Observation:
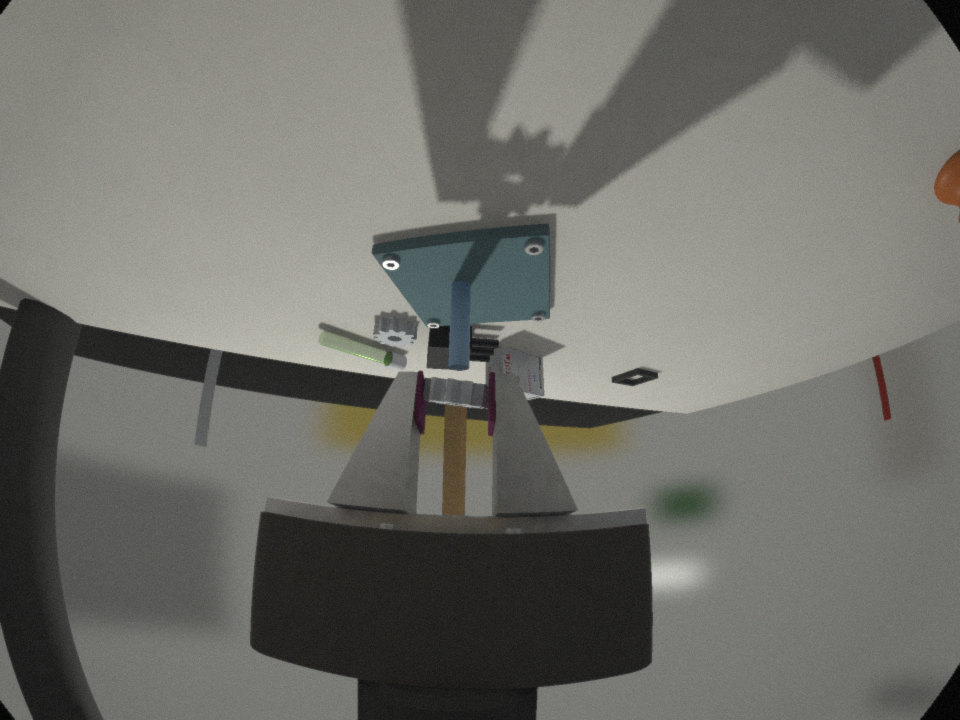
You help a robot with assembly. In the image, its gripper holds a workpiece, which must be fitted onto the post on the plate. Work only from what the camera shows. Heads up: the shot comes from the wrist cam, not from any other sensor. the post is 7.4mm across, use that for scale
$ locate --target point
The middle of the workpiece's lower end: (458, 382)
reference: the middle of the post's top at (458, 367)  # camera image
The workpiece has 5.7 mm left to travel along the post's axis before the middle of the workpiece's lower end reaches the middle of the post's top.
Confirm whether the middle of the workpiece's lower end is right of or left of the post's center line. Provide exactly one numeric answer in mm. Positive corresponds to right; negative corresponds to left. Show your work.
Leading end at (458, 382), post at (458, 367)
Gap along the axis ≈ 5.7 mm
Pushed straight on, it lands at (458, 367)
Its miss has a component of 0.4 px left
Scale that way ≈ 2.83 px/mm
Offset = 0.4 / 2.83 = 0.1 mm
=> -0.1
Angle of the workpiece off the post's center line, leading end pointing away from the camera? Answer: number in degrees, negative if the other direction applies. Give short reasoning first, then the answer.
If it were straight, the workpiece would be seen about 75° from end-on
It's seen about 84° from end-on
Its tail end leans 84 - 75 = 9° away from the camera, so its leading end points toward the camera
=> -9
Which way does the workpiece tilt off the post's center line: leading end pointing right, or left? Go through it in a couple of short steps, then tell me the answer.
Leading end at (458, 382)
10 mm back along its center line: (454, 411)
If it were straight, that would be at (457, 411)
The difference has a component of 3.0 px left
At about 2.92 px/mm, that's 3.0 / 2.92 = 1.0 mm
Its tail end leans asin(1.0 / 10) = 6° that way, so its leading end points right
=> right
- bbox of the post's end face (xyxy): [448, 364, 469, 370]
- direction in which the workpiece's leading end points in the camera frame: [0.13, -0.98, 0.17]
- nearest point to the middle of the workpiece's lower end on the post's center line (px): (458, 383)
